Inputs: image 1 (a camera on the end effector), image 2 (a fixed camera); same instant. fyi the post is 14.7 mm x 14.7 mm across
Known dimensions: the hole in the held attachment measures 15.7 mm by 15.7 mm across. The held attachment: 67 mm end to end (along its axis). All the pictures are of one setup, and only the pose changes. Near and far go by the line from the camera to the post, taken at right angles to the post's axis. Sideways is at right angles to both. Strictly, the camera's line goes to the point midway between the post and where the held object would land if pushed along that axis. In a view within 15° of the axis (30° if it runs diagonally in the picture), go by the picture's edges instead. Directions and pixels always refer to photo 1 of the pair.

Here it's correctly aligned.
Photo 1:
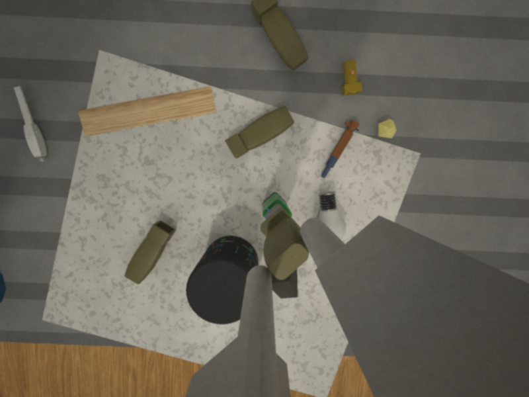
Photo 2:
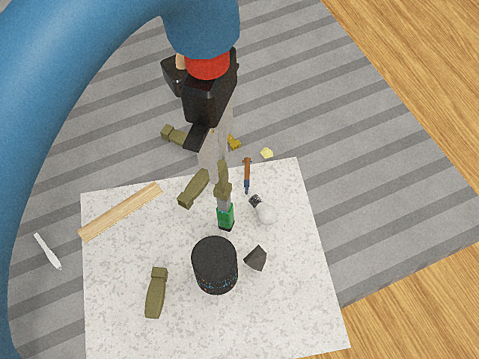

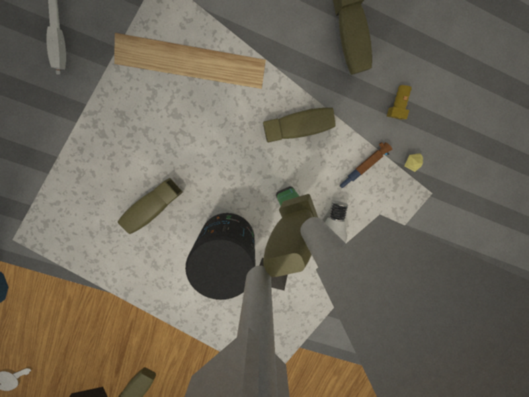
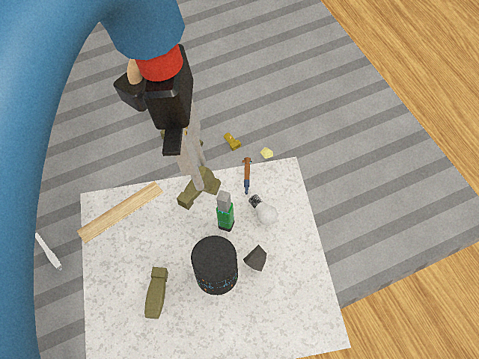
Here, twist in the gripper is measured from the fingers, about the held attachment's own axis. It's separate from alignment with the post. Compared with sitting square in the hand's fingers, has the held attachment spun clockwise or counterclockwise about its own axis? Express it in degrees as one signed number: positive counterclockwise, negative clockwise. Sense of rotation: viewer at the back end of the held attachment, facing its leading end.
-22

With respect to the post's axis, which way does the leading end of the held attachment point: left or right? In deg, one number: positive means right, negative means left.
+17

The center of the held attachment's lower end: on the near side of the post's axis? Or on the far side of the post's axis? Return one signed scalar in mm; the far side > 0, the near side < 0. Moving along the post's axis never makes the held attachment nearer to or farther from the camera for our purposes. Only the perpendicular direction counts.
-15.3

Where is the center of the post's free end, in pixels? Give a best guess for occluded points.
(302, 225)

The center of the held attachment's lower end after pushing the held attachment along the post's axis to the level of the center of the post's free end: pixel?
(297, 205)

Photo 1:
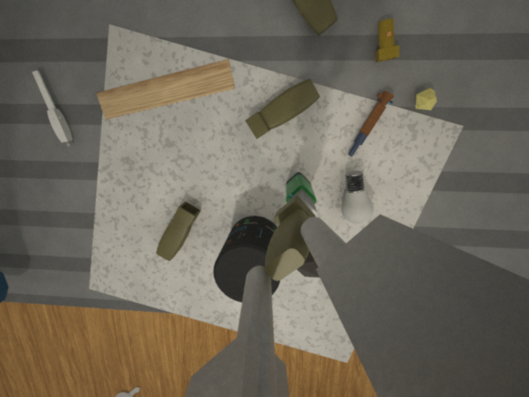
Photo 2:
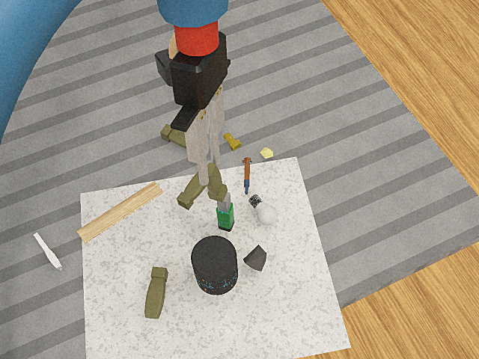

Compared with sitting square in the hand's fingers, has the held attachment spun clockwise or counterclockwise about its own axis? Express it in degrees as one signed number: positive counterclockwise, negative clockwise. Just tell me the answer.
-1

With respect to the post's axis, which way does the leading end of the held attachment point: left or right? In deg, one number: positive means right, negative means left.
+6

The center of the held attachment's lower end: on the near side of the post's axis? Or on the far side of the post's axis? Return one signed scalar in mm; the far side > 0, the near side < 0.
-2.6

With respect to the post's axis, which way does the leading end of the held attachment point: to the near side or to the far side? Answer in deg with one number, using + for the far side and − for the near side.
+1

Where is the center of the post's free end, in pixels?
(303, 213)

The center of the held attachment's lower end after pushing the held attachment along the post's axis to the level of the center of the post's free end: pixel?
(295, 210)

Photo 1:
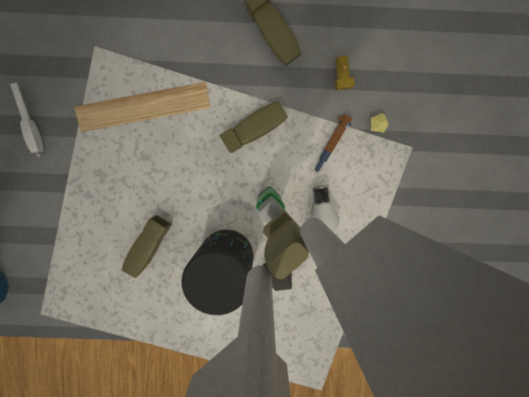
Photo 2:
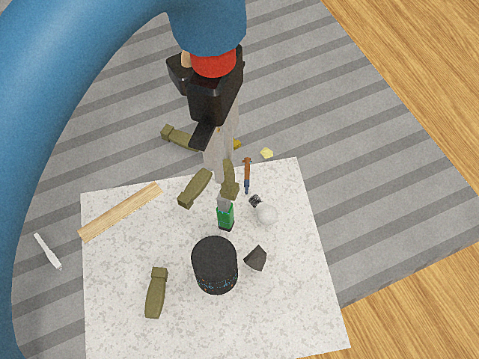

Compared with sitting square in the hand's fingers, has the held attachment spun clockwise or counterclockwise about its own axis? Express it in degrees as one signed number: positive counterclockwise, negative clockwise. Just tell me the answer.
-1

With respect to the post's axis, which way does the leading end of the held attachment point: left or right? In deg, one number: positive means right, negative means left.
+2

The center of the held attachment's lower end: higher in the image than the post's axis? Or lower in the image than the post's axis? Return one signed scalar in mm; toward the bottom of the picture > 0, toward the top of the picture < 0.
+7.4

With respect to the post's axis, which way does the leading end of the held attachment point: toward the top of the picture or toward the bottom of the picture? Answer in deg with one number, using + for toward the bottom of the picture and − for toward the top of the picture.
+2

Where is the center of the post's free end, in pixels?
(271, 214)

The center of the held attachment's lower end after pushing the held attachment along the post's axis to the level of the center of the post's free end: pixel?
(281, 224)

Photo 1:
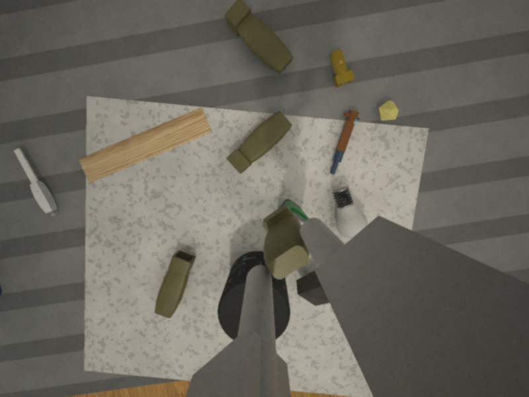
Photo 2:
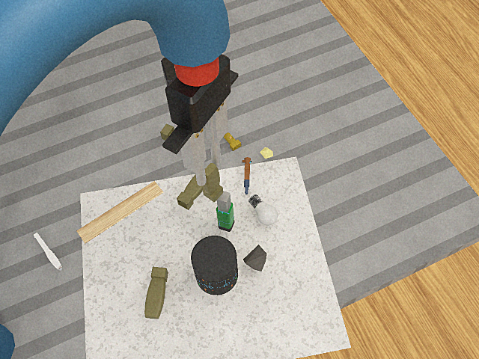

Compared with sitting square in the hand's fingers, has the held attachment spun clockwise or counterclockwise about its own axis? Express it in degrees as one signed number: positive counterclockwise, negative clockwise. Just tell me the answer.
-7

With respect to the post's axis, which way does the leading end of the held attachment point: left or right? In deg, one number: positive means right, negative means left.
+1

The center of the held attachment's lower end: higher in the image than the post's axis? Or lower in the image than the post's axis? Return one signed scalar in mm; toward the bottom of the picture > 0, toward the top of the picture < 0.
-7.1

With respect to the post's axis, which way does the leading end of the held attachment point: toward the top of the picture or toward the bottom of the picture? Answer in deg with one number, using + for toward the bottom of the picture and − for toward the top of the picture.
-3

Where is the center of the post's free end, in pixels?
(298, 232)

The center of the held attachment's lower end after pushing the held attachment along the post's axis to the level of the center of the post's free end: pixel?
(282, 222)

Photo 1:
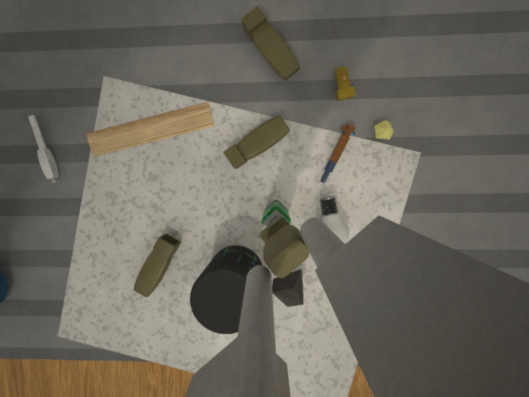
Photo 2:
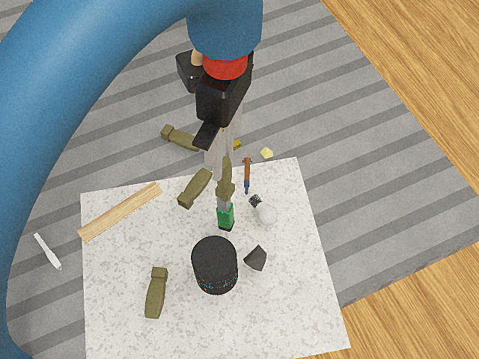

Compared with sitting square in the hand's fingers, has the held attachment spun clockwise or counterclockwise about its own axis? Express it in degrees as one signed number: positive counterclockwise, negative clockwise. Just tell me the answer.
-3

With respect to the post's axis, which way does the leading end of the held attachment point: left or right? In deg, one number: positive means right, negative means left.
-3

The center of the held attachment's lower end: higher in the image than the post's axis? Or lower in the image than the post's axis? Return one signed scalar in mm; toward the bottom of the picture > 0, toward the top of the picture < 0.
+2.2

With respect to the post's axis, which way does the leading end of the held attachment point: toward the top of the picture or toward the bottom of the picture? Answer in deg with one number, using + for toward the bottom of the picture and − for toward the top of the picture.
+4

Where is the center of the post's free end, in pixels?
(276, 228)

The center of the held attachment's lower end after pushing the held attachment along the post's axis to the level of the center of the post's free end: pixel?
(279, 231)
